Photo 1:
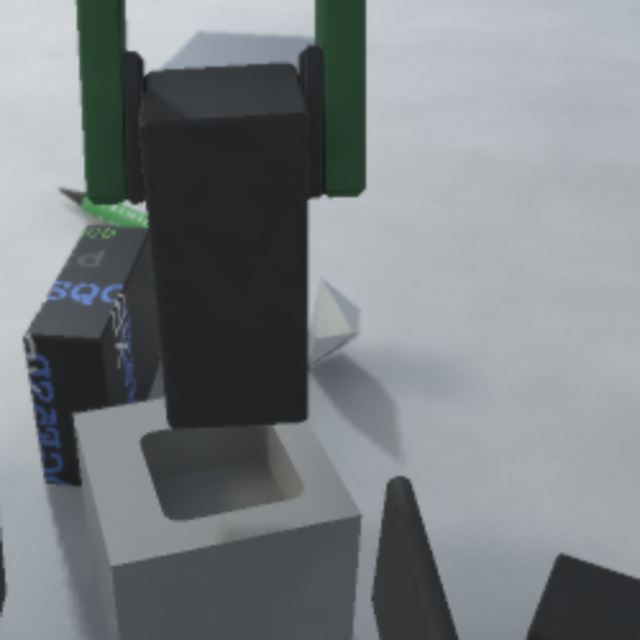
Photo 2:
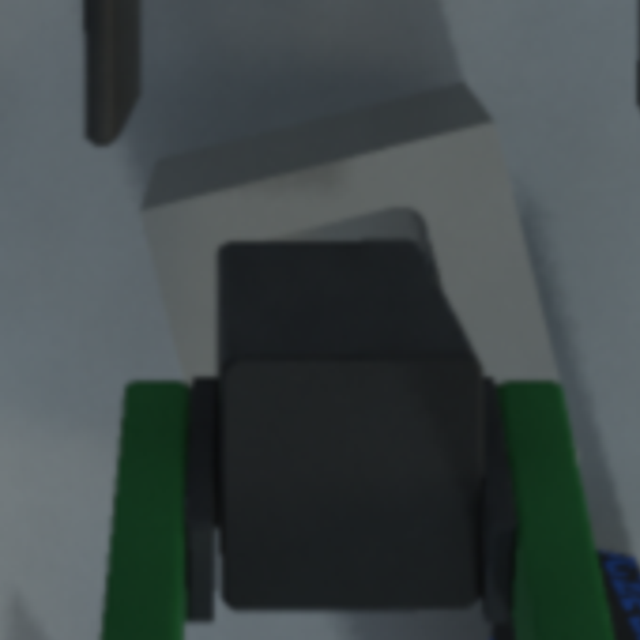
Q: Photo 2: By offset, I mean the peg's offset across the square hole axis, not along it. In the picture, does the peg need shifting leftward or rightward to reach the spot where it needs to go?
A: It needs shifting rightward.
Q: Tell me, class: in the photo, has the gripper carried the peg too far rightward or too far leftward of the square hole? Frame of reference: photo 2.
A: It has carried it too far leftward.
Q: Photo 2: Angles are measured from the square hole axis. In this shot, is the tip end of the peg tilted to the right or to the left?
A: It's tilted to the left.
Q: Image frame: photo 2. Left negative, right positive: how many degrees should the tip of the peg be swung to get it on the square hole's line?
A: 2°
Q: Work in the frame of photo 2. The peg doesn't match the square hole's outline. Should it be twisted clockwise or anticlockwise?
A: anticlockwise
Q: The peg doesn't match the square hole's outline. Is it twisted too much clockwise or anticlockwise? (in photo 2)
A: clockwise
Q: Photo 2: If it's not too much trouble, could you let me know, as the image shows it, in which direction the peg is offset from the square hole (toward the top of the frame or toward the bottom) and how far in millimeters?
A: Toward the top of the frame, 3 mm
